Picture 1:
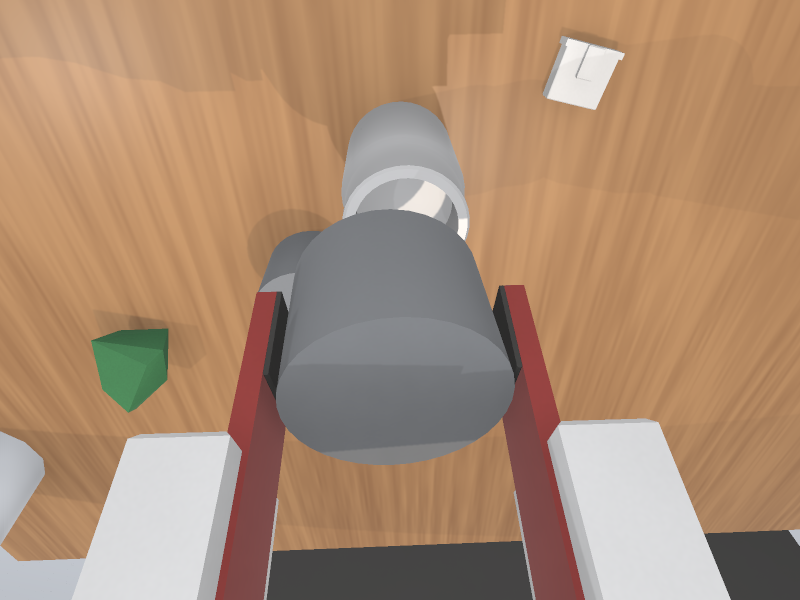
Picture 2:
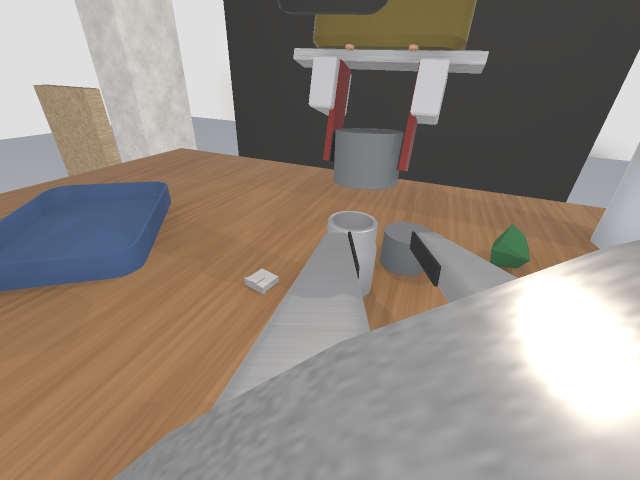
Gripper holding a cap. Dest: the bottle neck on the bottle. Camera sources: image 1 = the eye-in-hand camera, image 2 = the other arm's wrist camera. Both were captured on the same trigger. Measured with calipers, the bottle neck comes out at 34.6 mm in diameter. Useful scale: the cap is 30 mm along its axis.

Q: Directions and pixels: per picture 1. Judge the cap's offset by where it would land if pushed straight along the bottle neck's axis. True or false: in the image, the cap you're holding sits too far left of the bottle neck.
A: True
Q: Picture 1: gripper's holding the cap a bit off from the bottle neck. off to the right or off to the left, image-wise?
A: to the left
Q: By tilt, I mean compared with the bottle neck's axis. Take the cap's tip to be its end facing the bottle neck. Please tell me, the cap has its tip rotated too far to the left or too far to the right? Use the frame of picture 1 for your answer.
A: Too far to the left.
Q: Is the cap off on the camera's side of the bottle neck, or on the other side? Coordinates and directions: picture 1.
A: the camera's side
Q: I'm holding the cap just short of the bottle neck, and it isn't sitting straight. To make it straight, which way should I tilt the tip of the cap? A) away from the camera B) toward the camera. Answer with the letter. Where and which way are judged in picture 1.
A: A
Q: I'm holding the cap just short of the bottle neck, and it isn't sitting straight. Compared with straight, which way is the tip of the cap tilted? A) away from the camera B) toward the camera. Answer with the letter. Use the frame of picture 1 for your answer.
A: B
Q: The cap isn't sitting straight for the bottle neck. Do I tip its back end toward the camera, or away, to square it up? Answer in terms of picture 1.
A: Toward
